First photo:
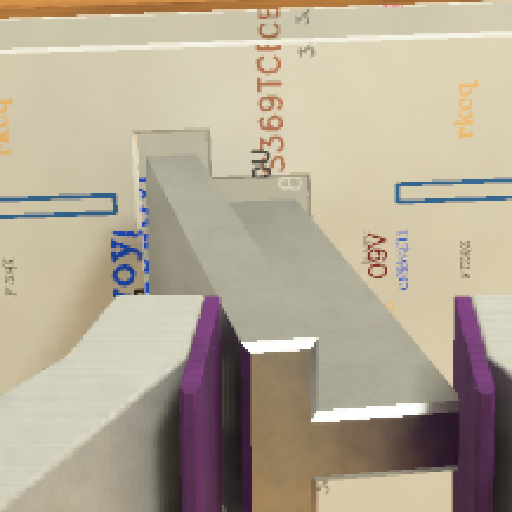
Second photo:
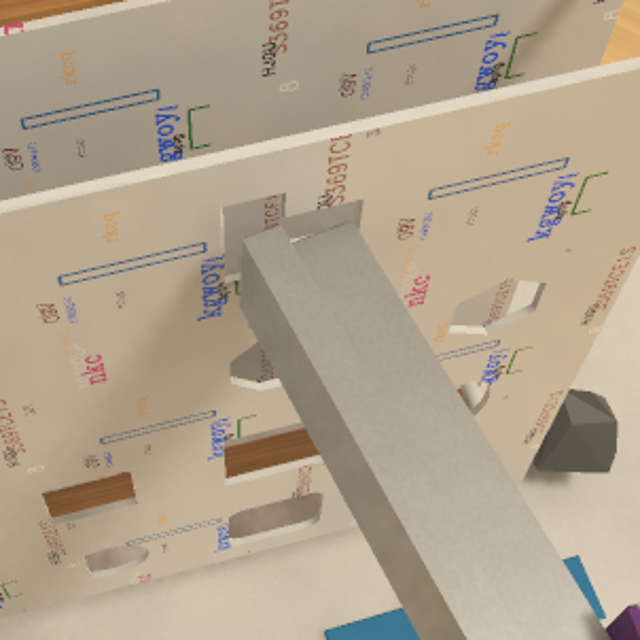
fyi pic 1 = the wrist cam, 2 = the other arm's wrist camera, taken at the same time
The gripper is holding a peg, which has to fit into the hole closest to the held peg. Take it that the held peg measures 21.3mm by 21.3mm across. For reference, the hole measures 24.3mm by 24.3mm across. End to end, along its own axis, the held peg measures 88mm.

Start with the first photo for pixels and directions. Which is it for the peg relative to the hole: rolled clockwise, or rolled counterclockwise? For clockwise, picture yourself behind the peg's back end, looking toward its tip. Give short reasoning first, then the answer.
Across its tip, its midline runs from (152, 228) to (289, 221)
Matched to the hole, that would run from (152, 230) to (289, 219)
So it's rolled about 2° clockwise
Final answer: Clockwise
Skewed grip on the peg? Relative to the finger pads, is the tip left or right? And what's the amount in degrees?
Left, 12°
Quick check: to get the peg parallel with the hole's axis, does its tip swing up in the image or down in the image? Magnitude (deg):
0°
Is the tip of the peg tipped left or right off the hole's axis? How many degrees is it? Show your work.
Tip at (221, 224)
50 mm back along its center line: (283, 326)
If it were straight, that would be at (208, 333)
The difference has a component of 74.4 px right
At about 8.69 px/mm, that's 74.4 / 8.69 = 8.6 mm
Its back end leans asin(8.6 / 50) = 10° that way, so its tip points left
Final answer: Left, 10°
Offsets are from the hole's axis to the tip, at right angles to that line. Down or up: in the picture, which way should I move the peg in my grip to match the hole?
up
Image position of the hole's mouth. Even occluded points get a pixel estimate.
(224, 213)
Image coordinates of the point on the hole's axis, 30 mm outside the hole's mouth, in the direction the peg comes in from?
(217, 270)
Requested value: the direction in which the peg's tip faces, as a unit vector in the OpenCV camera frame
[-0.21, -0.19, 0.96]
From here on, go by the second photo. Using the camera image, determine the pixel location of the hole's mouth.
(291, 233)
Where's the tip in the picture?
(294, 250)
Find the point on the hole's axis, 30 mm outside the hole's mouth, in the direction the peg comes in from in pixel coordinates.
(343, 381)
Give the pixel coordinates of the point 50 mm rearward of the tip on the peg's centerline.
(435, 491)
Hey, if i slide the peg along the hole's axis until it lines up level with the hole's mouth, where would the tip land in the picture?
(289, 236)
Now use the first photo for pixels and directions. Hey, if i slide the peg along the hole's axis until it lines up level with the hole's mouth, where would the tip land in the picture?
(221, 219)
